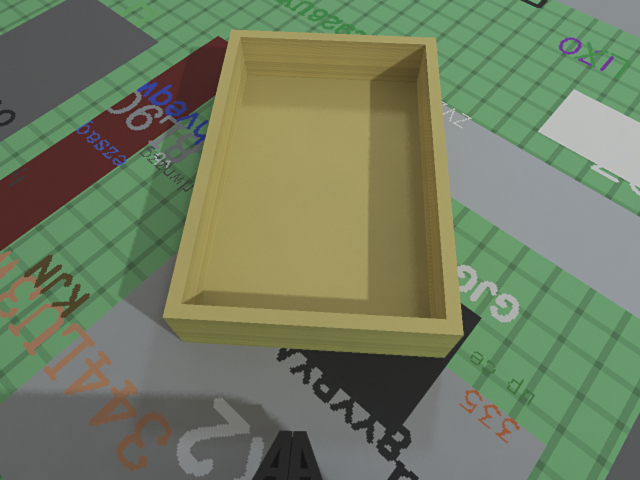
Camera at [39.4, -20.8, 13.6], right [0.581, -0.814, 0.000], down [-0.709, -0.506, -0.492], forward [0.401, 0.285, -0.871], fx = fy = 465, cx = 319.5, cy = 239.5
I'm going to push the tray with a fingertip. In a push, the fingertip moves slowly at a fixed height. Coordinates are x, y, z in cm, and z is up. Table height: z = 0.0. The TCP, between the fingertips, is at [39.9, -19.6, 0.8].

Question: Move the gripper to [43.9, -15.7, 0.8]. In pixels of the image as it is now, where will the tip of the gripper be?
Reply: [269, 255]

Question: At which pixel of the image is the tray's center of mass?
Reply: [323, 179]

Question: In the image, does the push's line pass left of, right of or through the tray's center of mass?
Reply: Left of it

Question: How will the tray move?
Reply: It slides, and turns clockwise by about 10° (seen from above).
